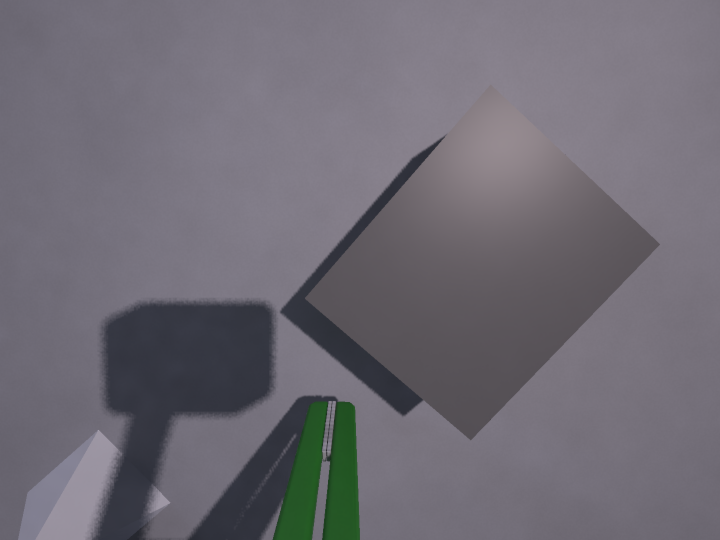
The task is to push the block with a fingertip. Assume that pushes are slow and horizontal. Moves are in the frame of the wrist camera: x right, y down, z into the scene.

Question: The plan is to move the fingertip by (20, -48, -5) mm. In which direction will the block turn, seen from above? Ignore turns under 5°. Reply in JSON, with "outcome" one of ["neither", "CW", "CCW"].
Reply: {"outcome": "CW"}
